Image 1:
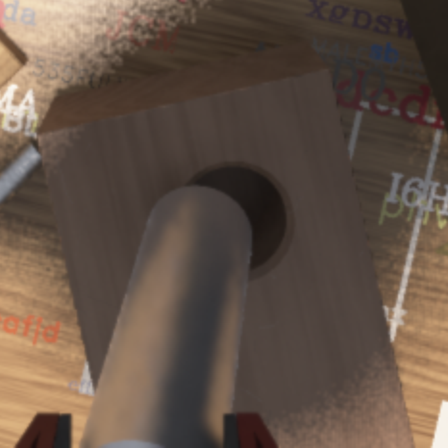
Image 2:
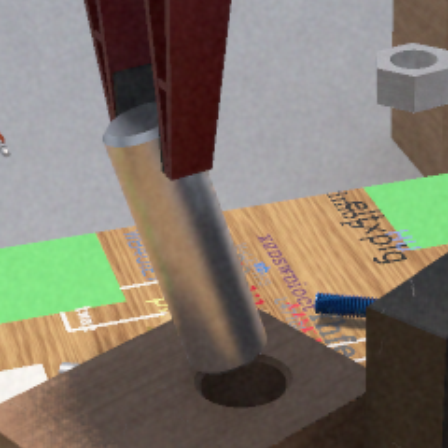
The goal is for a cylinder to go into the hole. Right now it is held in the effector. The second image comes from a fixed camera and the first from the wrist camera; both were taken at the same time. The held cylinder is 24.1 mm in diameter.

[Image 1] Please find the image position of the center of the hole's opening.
(233, 222)
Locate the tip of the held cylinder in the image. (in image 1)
(200, 228)
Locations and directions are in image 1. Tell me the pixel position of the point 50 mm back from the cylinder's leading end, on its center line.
(167, 386)
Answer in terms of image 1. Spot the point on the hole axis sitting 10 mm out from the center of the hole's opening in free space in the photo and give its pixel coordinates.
(236, 238)
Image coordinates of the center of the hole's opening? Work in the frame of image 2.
(243, 379)
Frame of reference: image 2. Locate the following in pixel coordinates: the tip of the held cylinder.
(230, 354)
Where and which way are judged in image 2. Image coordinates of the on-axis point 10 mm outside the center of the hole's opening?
(242, 350)
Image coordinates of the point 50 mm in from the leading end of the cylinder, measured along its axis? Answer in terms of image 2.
(175, 207)
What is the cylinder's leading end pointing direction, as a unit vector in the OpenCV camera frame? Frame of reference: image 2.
[0.30, 0.80, 0.52]
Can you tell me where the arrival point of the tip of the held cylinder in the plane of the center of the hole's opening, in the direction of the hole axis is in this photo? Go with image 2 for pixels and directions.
(230, 366)
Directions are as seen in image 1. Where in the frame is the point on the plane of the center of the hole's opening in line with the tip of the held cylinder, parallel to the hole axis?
(199, 221)
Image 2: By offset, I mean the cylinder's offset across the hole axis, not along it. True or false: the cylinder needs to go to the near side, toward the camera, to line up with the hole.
True
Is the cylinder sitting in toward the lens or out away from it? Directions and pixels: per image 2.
out
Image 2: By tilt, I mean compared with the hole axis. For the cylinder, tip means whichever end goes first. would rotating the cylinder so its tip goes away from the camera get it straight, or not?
yes
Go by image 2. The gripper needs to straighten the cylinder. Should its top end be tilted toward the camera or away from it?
toward
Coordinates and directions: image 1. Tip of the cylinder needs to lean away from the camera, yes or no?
Yes
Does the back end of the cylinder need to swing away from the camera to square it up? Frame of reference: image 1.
No
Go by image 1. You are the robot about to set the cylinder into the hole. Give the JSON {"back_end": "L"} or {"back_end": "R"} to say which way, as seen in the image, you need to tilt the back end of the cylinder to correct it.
{"back_end": "R"}
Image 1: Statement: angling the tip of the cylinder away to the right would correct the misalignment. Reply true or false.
false
